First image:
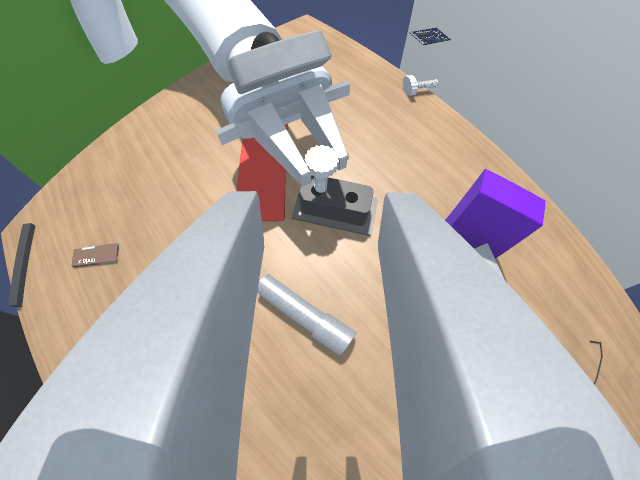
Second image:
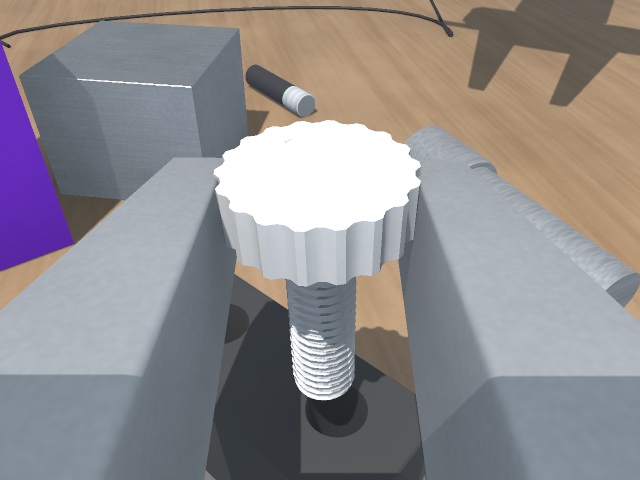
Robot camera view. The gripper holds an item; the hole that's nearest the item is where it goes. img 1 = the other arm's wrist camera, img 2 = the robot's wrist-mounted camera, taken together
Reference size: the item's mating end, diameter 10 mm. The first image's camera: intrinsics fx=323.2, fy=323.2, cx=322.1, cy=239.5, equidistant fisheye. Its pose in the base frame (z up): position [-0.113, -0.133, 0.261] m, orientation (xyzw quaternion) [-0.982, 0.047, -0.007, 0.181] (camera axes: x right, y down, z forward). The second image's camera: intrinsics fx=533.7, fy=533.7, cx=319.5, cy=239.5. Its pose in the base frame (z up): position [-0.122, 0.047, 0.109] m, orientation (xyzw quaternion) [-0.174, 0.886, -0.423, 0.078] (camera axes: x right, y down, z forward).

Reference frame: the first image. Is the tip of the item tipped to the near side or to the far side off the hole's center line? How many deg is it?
Near side, 1°
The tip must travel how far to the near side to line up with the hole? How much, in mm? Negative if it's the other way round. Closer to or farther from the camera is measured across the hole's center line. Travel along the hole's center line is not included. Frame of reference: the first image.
-1
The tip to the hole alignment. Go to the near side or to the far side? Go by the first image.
Far side
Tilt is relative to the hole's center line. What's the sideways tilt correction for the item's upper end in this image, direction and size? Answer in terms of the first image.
Left, 2°
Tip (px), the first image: (320, 187)
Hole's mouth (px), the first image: (317, 190)
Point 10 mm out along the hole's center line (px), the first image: (317, 183)
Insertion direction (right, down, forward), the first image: [0.00, 0.36, 0.93]
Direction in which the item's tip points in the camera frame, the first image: [-0.02, 0.38, 0.93]
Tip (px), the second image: (324, 375)
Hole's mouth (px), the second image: (336, 408)
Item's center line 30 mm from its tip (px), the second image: (319, 232)
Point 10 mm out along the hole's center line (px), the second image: (338, 371)
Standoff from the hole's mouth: 6 mm
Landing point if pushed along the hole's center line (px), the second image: (323, 396)
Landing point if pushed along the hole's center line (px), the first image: (320, 191)
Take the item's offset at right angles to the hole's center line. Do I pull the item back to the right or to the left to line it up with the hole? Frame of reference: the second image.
right
